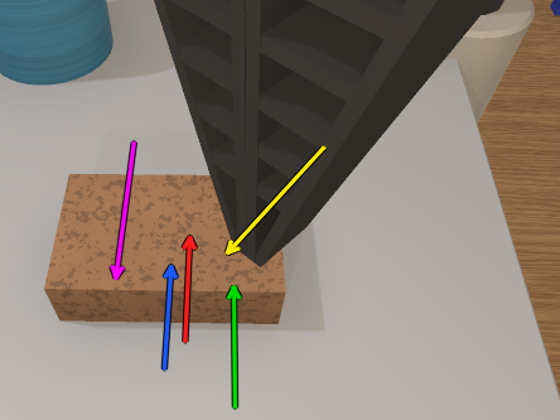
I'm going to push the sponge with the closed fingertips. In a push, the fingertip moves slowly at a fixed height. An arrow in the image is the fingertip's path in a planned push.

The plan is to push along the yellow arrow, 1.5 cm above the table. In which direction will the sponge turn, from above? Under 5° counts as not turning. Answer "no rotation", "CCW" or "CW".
CW
